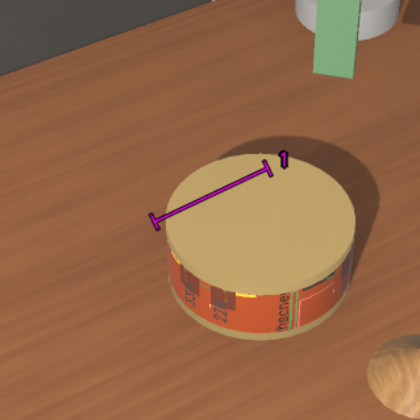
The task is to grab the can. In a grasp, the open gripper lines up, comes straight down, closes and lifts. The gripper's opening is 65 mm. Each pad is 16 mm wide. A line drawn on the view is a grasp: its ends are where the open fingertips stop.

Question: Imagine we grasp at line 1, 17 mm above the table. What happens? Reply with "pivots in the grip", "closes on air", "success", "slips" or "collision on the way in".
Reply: slips
